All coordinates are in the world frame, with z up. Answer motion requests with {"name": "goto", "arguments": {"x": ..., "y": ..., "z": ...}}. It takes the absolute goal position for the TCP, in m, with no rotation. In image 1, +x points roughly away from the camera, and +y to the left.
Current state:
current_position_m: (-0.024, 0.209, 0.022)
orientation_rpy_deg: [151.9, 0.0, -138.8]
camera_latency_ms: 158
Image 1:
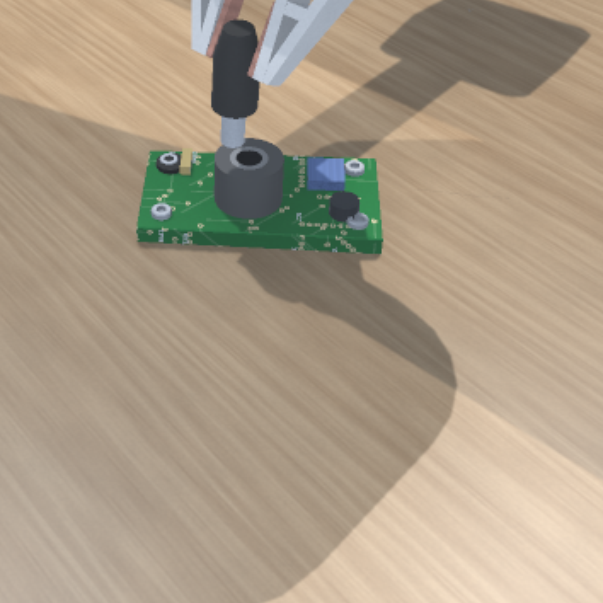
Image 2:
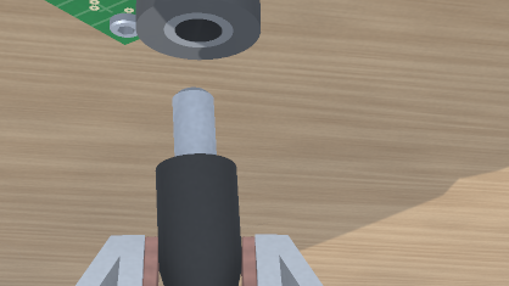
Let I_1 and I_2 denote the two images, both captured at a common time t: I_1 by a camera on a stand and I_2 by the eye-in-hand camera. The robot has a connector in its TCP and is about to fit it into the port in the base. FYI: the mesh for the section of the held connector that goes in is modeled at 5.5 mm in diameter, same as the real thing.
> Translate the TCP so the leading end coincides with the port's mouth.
{"name": "goto", "arguments": {"x": -0.021, "y": 0.205, "z": 0.015}}
